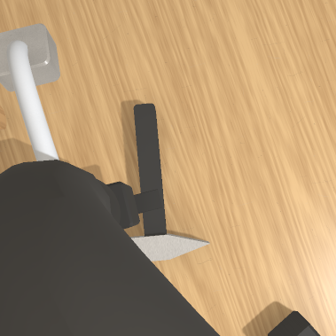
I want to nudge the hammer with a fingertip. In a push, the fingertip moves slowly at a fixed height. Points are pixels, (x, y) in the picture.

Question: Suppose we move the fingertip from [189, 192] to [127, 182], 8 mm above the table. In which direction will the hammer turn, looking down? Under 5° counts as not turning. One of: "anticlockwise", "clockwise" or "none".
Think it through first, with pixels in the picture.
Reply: In the picture, it goes mostly left.
The center of mass is at [153, 240].
The push's line passes above the center of mass.
Pushing left, above the center of mass, turns it counterclockwise.
Answer: anticlockwise
